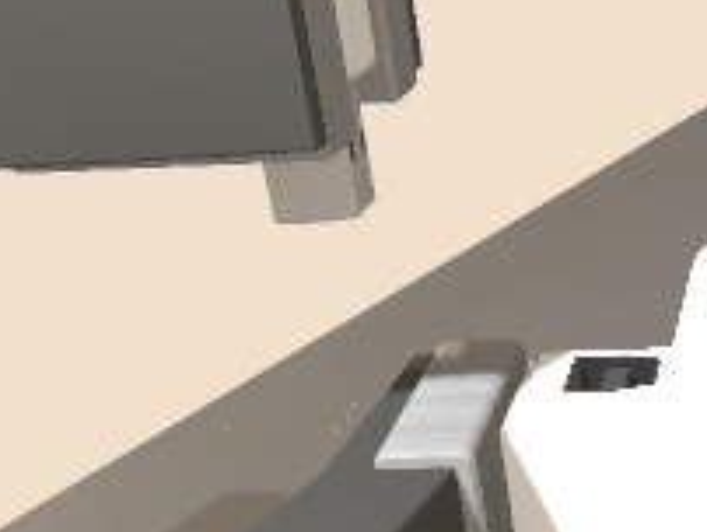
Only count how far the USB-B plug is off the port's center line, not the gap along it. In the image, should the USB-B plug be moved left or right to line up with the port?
Right
